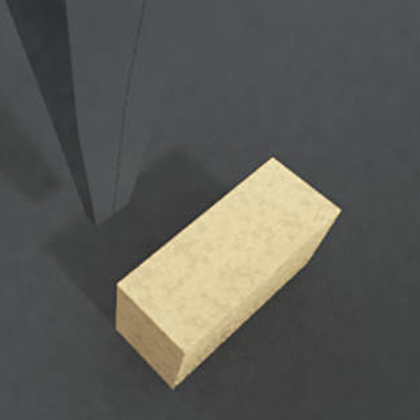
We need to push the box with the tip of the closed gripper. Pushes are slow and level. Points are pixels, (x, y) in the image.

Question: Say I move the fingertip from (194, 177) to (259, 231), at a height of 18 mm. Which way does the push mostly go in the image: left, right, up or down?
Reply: right

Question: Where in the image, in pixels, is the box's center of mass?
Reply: (223, 272)

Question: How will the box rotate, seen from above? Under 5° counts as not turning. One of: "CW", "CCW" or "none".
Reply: CW
